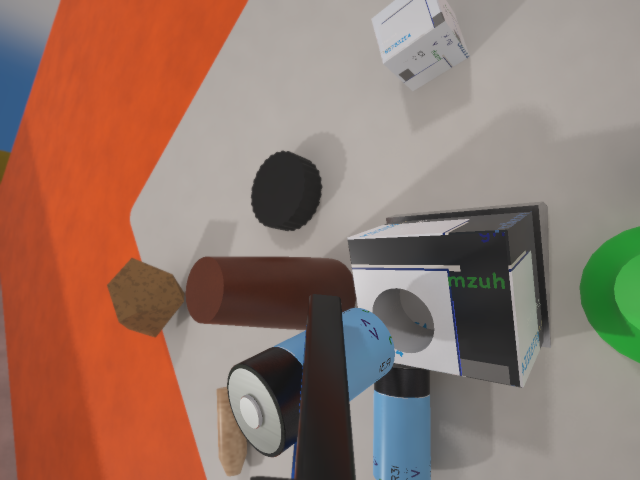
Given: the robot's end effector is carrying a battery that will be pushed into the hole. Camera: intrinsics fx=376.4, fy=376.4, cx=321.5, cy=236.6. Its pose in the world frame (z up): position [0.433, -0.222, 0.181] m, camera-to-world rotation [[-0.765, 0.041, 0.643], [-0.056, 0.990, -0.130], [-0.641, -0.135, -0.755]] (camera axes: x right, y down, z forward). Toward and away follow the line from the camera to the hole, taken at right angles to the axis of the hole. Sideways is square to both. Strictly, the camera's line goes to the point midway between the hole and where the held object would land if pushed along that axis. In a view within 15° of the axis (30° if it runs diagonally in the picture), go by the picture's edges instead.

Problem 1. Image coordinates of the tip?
(365, 341)

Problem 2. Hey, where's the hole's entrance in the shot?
(401, 320)

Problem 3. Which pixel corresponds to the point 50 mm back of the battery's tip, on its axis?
(252, 410)

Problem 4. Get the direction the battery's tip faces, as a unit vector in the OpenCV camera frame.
[0.69, -0.18, 0.70]

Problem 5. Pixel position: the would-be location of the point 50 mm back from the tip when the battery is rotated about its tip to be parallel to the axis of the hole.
(263, 419)

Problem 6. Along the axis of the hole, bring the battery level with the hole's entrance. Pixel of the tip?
(391, 321)

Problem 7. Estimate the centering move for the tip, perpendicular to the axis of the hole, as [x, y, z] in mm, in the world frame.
[-4.5, -0.7, 0.2]

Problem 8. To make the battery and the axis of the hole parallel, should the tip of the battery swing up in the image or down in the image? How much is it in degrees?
Up, 4°

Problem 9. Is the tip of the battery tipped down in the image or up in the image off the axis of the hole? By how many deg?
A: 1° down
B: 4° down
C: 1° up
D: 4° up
B

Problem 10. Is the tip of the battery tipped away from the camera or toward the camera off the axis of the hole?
Toward

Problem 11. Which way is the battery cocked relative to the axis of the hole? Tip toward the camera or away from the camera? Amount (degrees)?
Toward, 3°

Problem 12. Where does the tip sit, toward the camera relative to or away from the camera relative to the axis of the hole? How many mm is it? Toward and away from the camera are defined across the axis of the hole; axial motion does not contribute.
Away, 4.0 mm

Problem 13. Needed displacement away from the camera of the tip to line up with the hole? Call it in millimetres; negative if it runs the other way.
-4.0

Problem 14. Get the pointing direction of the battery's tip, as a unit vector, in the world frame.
[-0.08, -0.30, -0.95]

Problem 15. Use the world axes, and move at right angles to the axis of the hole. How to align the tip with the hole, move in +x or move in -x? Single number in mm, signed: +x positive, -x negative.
-4.5

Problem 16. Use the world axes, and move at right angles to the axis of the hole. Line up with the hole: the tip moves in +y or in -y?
-y

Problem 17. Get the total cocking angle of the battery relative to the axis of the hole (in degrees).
5°
